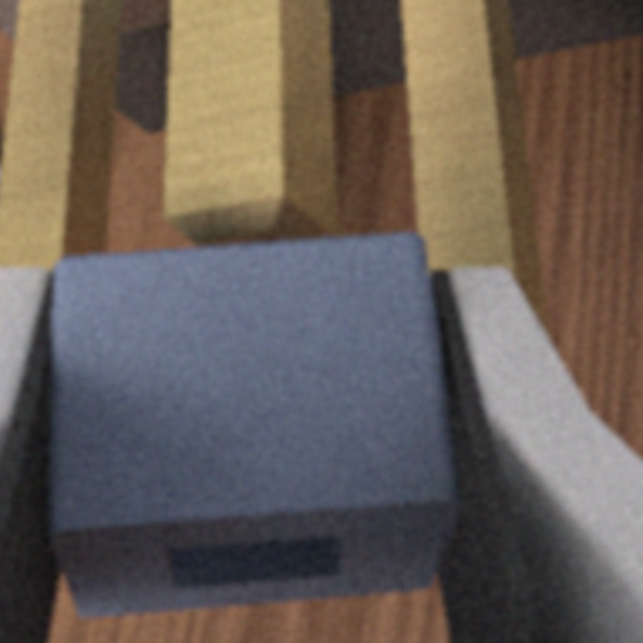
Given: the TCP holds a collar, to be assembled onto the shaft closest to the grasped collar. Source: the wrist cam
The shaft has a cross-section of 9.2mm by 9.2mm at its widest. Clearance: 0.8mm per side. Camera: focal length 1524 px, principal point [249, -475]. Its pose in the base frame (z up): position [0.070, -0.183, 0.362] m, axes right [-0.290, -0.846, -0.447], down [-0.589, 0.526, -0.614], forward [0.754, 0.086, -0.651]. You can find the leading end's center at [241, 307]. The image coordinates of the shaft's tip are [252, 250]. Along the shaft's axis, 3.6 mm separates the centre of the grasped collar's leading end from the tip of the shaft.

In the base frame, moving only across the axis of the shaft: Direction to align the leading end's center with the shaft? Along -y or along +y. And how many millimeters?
-y, 0.8 mm
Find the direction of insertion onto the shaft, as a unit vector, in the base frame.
[0.95, -0.32, 0.00]
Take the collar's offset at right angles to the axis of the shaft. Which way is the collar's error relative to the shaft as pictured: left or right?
Left
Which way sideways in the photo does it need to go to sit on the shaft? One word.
right
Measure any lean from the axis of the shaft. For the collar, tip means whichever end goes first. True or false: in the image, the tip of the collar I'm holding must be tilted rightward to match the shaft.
True
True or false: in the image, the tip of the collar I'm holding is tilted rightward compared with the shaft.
False
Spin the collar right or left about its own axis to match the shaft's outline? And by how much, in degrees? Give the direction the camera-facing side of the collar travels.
left, 27°
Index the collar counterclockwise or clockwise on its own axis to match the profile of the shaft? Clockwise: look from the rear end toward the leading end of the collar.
counterclockwise
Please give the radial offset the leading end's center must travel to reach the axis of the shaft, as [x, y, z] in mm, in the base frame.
[-0.3, -0.8, 0.0]
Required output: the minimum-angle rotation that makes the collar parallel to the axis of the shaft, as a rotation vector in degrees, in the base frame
[0, 0, -4]
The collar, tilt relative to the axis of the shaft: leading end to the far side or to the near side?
far side
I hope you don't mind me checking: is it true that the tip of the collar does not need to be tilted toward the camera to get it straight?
No
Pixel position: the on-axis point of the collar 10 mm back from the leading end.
[251, 474]
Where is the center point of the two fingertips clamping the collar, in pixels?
[249, 401]
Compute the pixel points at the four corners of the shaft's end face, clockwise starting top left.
[193, 243], [272, 229], [309, 256], [233, 269]
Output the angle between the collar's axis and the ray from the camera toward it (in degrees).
72°
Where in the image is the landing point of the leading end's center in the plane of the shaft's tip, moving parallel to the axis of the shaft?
[241, 252]
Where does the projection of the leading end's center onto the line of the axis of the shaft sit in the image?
[252, 306]
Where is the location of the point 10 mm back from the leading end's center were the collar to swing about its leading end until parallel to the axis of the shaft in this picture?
[240, 476]
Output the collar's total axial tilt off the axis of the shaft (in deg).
4°
